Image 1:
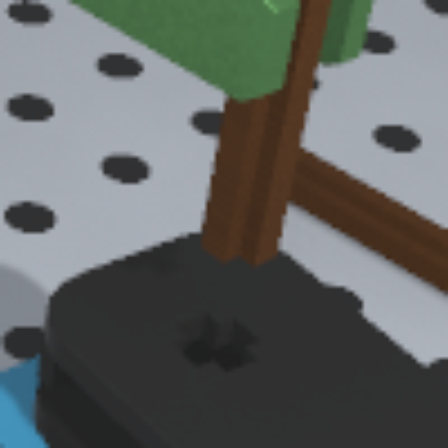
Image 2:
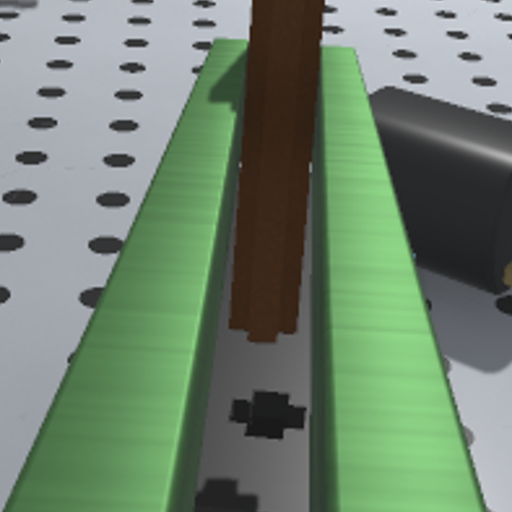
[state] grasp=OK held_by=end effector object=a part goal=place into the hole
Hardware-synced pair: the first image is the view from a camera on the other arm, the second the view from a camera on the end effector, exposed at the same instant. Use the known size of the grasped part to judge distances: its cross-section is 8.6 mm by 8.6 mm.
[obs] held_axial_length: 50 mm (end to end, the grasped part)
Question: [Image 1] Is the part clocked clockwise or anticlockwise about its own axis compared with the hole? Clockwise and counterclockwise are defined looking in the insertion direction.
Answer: Anticlockwise
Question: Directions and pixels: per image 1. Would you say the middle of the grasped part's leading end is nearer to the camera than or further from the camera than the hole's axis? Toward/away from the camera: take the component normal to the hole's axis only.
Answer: Further
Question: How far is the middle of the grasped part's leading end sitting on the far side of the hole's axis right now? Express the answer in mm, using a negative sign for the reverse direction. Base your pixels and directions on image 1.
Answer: 1.6
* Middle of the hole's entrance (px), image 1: (216, 342)
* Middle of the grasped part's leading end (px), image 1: (238, 246)
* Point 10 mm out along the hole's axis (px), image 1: (229, 274)
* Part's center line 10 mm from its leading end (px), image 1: (252, 174)
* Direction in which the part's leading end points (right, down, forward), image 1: [-0.08, 0.75, 0.65]
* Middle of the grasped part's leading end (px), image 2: (263, 326)
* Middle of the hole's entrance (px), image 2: (267, 414)
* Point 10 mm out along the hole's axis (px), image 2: (273, 345)
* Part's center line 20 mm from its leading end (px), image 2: (274, 181)
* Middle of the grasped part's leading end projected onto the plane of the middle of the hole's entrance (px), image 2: (256, 417)
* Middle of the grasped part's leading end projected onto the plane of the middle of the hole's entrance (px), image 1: (220, 334)
